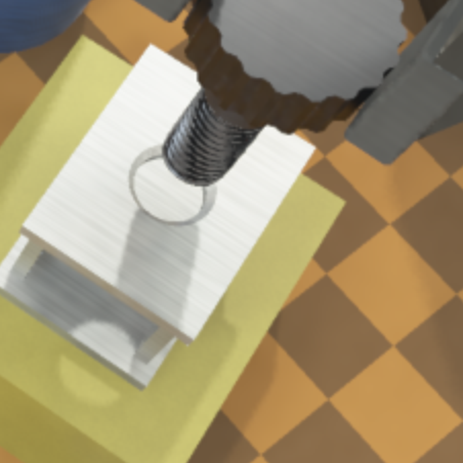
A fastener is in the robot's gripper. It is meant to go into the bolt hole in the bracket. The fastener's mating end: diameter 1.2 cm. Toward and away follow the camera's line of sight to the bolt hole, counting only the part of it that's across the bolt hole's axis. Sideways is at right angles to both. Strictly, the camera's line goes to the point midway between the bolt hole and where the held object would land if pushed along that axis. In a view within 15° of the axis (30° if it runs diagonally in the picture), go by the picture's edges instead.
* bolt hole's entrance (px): [172, 184]
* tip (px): [195, 156]
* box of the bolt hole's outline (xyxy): [136, 151, 208, 218]
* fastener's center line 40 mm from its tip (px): [283, 41]
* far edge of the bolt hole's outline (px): [192, 159]
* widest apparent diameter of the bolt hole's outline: 76 px
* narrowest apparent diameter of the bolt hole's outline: 64 px
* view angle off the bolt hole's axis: 30 deg
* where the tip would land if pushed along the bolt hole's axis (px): [176, 180]

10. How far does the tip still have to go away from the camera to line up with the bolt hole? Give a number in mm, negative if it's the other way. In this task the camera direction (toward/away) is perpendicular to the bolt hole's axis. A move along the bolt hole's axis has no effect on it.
-1.2

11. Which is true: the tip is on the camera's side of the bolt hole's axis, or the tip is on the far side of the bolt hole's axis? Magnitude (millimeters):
far side, 1.2 mm
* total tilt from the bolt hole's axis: 0 deg
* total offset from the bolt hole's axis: 1.2 mm
